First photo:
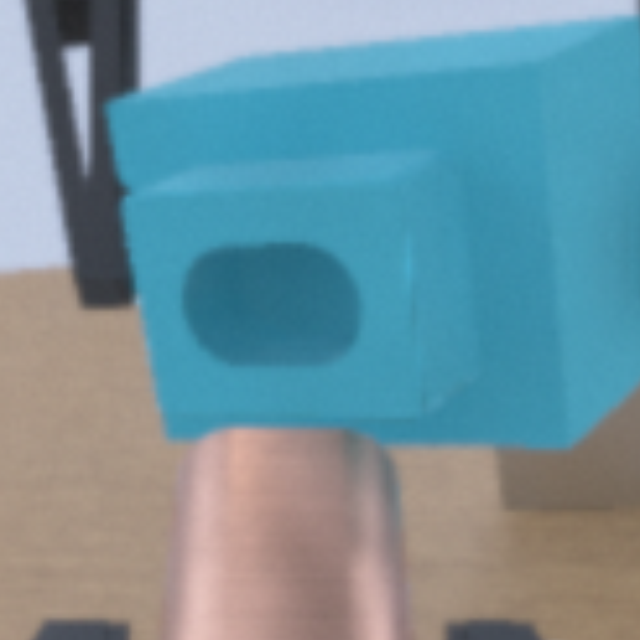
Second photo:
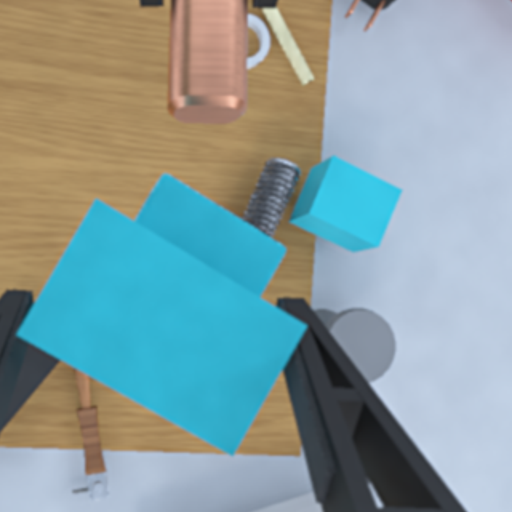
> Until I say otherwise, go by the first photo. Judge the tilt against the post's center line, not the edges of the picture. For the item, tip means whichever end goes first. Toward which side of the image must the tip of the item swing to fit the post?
Right

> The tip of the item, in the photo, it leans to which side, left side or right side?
left

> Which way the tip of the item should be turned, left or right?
It should be turned to the right.

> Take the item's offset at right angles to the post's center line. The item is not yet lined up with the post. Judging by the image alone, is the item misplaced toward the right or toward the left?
Toward the left

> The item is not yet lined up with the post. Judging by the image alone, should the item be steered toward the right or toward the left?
Toward the right

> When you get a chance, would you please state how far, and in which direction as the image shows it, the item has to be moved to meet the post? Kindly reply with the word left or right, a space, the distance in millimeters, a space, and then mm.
right 1.5 mm

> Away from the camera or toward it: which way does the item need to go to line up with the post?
away

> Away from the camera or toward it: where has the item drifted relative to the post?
Toward it

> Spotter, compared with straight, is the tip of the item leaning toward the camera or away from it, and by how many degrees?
Toward the camera, 5°
